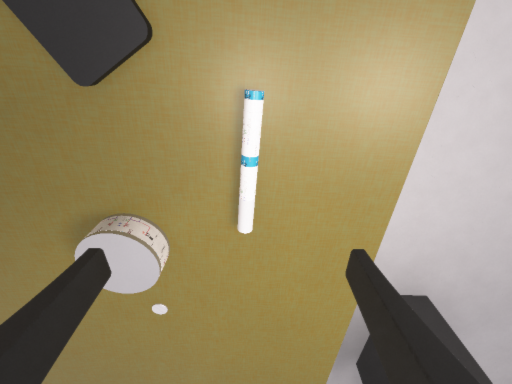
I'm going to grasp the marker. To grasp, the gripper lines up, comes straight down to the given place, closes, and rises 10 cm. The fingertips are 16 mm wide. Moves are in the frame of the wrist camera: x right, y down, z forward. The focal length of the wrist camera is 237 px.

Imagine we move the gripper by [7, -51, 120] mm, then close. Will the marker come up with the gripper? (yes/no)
no
